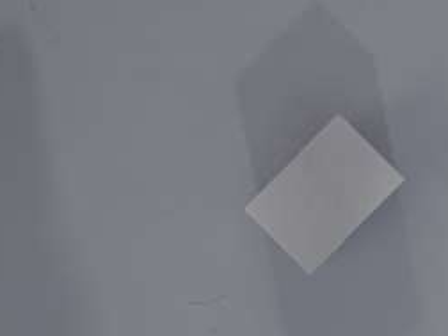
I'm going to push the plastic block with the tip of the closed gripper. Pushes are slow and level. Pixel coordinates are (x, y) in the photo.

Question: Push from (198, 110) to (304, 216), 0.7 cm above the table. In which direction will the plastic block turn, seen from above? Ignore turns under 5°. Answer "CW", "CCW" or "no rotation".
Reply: CCW
